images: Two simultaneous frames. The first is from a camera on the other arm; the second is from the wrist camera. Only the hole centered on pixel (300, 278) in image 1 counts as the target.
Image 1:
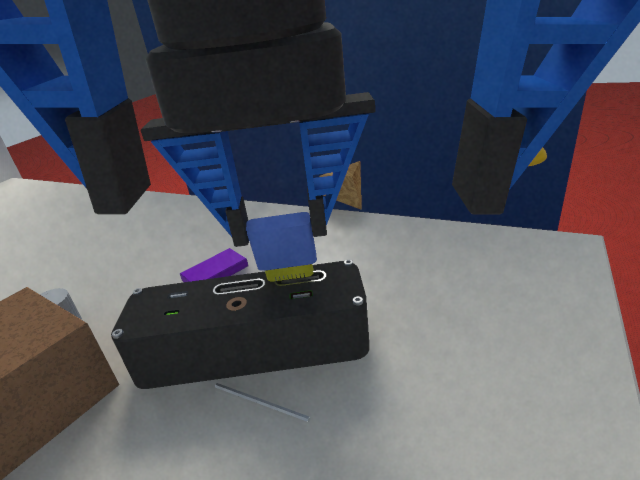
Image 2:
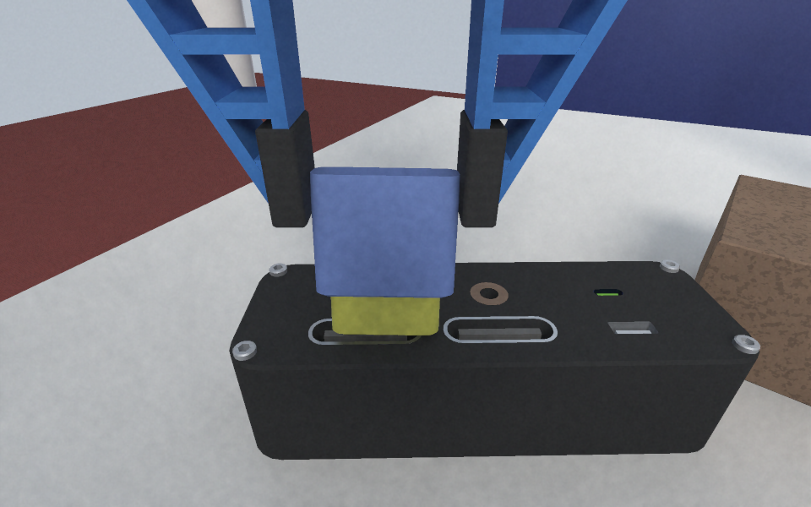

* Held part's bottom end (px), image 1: (290, 274)
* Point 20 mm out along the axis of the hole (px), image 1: (295, 250)
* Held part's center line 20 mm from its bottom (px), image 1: (284, 251)
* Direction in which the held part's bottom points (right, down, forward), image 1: [0.11, 0.73, 0.68]
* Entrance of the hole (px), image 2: (365, 330)
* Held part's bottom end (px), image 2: (385, 327)
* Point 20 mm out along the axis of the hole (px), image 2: (362, 271)
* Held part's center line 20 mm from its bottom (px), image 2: (385, 259)
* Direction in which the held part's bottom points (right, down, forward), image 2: [-0.02, 0.94, 0.35]
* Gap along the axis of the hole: 2.4 mm
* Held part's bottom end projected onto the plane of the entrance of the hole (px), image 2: (385, 334)
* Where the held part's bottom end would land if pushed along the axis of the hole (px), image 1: (290, 277)

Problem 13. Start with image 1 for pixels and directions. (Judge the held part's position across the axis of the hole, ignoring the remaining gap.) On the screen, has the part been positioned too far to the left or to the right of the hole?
It has been positioned too far to the left.

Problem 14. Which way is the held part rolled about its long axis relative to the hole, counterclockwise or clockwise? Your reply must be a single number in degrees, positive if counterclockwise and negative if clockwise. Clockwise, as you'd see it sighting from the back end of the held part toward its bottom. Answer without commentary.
-1

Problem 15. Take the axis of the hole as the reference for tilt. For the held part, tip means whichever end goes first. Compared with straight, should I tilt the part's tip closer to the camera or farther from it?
Closer to the camera.

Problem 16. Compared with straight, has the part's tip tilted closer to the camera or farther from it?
Farther from the camera.

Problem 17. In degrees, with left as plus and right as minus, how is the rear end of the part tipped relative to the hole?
+2°

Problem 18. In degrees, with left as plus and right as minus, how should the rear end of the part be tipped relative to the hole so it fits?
-2°

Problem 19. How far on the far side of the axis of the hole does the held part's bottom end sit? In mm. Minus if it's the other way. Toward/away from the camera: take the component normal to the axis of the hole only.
2.0

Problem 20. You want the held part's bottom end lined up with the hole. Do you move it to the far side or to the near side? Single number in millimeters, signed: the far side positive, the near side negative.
-2.0
